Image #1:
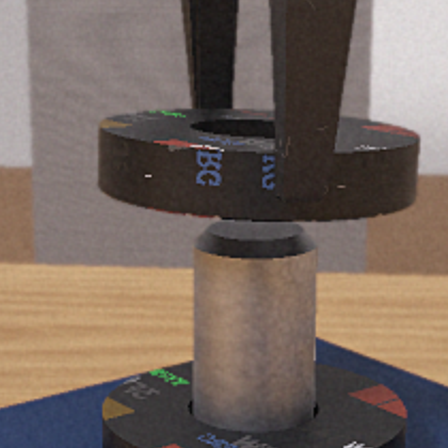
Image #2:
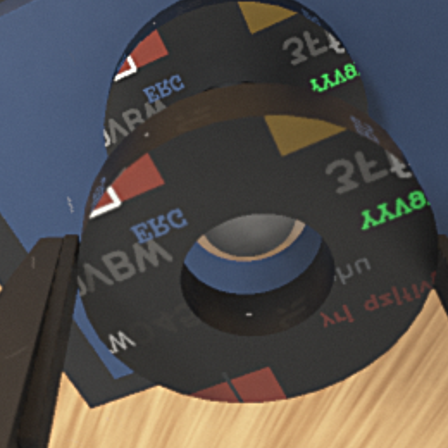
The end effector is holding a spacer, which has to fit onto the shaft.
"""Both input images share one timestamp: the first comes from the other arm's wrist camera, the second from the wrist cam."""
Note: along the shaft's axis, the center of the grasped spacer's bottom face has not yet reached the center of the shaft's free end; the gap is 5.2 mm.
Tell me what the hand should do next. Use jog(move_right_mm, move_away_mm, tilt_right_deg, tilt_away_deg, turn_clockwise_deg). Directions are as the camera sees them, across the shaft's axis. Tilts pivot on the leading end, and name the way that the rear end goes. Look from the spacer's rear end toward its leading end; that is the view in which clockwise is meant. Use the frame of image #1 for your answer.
jog(0.0, 0.1, -2, -2, 0)
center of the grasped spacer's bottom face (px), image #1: [255, 190]
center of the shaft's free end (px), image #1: [255, 228]
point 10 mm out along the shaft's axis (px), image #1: [255, 155]
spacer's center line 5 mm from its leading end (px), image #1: [257, 153]
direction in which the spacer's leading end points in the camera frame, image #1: [-0.03, 0.97, 0.24]
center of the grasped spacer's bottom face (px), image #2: [250, 238]
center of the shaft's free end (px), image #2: [247, 216]
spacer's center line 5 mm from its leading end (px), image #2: [254, 261]
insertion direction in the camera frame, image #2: [0.00, -0.54, 0.84]
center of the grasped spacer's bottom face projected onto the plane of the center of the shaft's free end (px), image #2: [247, 217]
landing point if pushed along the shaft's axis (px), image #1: [255, 228]
